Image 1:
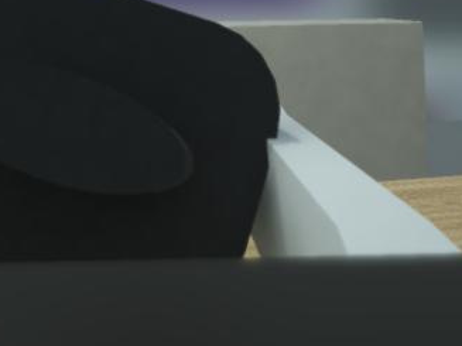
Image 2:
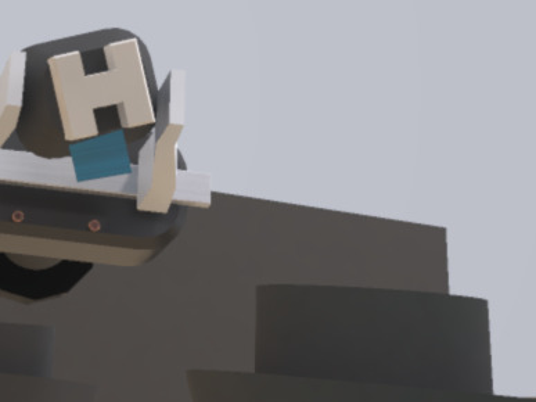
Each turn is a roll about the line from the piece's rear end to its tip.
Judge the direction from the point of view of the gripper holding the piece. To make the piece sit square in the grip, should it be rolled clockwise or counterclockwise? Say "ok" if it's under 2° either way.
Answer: counterclockwise

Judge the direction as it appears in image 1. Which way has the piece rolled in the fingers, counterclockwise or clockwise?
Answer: clockwise

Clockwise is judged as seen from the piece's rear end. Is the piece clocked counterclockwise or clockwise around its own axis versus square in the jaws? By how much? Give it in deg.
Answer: clockwise, 19°

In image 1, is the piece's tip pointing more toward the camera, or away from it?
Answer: away
